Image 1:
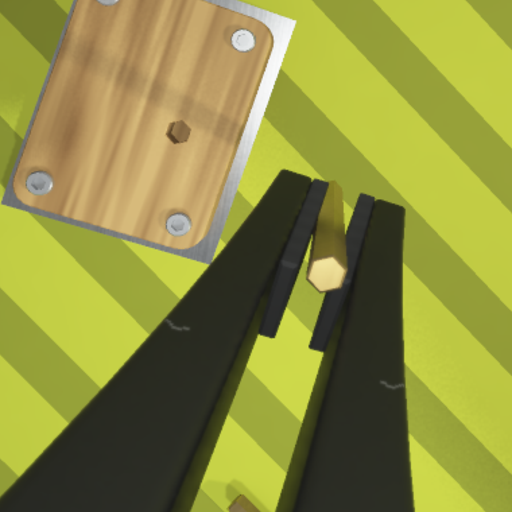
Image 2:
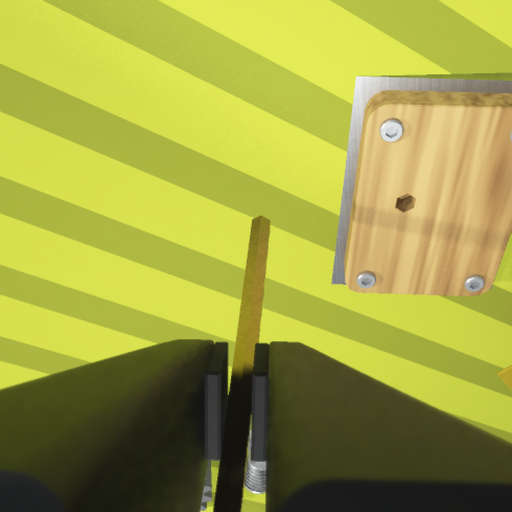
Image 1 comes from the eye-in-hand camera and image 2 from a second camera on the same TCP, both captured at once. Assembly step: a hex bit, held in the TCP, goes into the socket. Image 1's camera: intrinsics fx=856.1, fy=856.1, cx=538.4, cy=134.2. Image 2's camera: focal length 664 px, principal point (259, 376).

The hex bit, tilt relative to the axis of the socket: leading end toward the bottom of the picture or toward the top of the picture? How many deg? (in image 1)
Up, 1°
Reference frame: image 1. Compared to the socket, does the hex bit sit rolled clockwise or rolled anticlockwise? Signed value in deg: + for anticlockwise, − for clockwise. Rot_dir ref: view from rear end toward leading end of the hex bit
0
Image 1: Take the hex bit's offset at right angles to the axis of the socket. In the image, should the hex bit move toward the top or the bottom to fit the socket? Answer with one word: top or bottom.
top
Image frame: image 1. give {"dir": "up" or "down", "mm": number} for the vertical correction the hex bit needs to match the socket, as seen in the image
{"dir": "up", "mm": 12}
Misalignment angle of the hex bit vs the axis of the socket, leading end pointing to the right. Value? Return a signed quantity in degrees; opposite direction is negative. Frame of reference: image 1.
-2
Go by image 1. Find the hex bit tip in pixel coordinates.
(330, 190)
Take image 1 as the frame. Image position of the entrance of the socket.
(177, 131)
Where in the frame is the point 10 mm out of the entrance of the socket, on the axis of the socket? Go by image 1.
(167, 133)
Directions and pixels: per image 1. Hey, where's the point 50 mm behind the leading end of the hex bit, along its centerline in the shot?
(328, 228)
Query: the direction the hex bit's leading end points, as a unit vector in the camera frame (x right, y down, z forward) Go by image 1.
[-0.23, -0.05, 0.97]
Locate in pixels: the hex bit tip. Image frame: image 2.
(261, 223)
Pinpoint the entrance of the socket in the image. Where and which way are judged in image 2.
(405, 203)
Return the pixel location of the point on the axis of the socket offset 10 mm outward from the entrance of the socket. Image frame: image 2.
(410, 227)
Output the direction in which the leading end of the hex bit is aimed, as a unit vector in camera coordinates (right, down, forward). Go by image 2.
[0.07, -0.74, 0.67]
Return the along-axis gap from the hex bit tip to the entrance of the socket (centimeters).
1.1 cm
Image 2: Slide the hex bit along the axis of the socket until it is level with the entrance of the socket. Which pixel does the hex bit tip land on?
(262, 196)
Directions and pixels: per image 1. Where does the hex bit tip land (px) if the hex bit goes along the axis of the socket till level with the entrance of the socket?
(332, 185)
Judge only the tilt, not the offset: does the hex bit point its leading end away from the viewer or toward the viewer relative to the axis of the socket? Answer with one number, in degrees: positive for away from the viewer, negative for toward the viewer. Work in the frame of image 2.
0
